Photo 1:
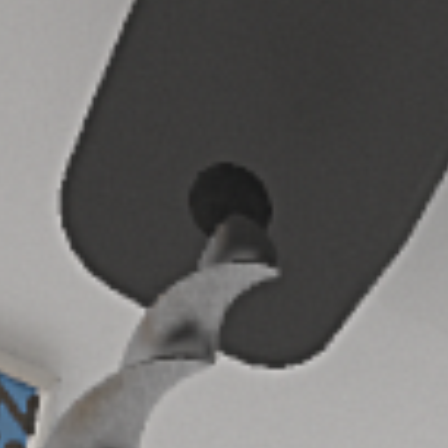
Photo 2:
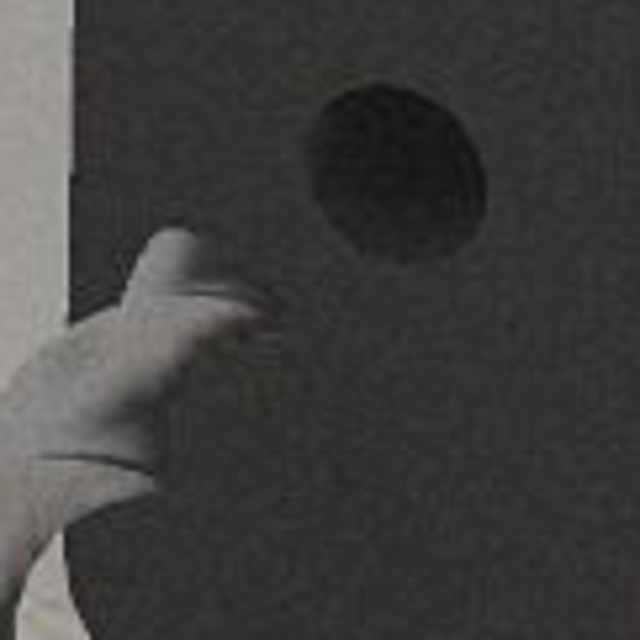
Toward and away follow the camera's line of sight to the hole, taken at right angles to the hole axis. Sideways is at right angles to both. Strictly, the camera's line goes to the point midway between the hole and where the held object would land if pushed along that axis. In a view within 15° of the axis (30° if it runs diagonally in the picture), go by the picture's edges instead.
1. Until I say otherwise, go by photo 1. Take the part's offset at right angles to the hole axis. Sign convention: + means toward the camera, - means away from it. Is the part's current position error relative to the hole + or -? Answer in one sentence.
The error is +.

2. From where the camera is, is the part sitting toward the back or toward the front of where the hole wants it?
front

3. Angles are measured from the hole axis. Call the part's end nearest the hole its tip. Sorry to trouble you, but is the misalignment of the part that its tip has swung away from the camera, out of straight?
Yes

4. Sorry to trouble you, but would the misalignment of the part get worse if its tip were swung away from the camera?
Yes
